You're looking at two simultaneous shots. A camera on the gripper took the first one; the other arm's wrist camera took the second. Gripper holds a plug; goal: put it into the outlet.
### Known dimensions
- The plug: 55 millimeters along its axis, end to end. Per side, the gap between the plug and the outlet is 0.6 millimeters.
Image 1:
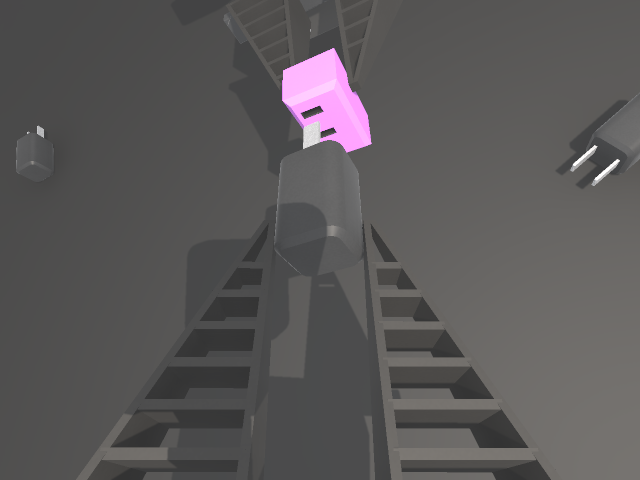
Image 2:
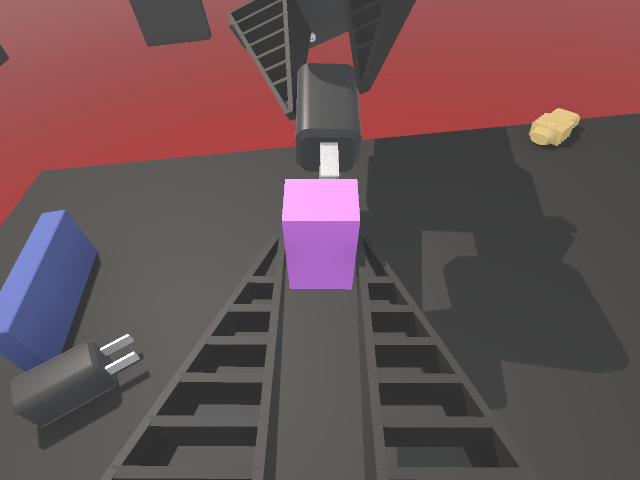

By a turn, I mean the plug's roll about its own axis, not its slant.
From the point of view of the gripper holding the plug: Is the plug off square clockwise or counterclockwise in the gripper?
counterclockwise
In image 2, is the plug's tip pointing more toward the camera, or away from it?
toward
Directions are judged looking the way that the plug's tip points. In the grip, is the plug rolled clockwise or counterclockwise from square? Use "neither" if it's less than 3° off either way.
counterclockwise
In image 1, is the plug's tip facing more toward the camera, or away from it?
away
